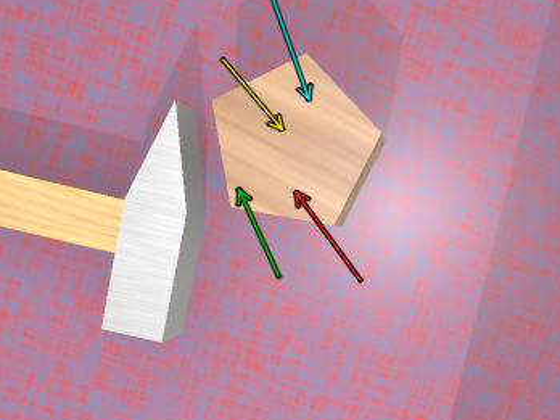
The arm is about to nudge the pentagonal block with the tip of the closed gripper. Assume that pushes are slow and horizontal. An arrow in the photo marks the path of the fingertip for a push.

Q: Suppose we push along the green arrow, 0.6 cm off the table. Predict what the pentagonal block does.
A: It slides, and turns clockwise by about 20° (seen from above).
